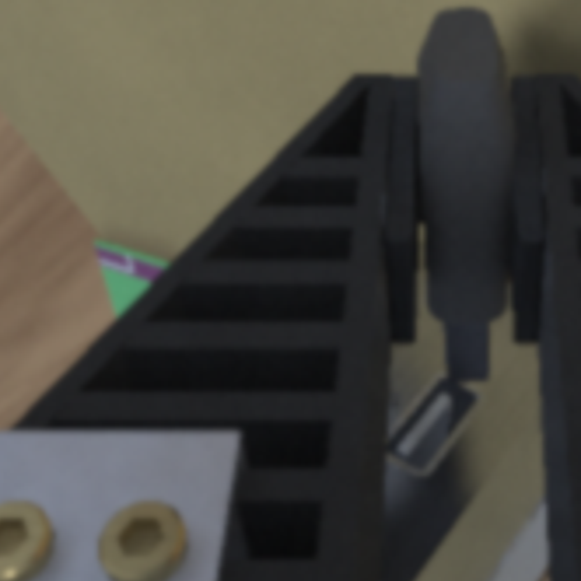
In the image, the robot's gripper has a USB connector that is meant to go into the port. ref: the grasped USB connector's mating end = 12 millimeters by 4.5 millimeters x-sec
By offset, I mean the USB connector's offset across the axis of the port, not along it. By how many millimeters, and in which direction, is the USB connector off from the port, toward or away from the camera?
4.0 mm away from the camera
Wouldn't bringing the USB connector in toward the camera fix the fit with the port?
Yes
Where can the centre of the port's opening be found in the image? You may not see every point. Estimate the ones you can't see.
x=432, y=422
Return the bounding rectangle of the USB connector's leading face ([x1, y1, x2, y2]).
[441, 292, 489, 384]
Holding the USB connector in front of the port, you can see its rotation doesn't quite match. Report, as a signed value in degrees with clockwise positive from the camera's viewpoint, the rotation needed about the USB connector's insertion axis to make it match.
+34 degrees
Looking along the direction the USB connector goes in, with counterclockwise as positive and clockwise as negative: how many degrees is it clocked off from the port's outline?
34°
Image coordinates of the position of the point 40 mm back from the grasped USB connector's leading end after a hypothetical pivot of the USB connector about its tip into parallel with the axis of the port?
x=508, y=24
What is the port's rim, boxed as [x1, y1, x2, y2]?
[381, 375, 480, 472]
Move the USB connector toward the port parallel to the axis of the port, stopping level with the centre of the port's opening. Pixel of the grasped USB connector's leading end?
x=456, y=397
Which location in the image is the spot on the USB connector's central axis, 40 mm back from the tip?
x=464, y=52
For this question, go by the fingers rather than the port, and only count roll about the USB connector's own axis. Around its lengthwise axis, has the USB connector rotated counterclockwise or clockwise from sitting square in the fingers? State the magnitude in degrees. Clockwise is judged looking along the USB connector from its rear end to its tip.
counterclockwise, 3°
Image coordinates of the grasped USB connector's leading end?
x=464, y=337
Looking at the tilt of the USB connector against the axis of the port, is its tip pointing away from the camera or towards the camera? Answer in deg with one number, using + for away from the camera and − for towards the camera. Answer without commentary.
7
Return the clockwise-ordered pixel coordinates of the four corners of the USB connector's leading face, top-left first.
x=441, y=294, x=481, y=292, x=489, y=382, x=446, y=384
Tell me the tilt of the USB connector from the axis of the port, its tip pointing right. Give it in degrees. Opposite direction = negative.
5
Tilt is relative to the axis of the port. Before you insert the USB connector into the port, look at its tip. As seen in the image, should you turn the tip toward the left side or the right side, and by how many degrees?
The left side, 5 degrees
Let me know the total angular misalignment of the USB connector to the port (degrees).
9°
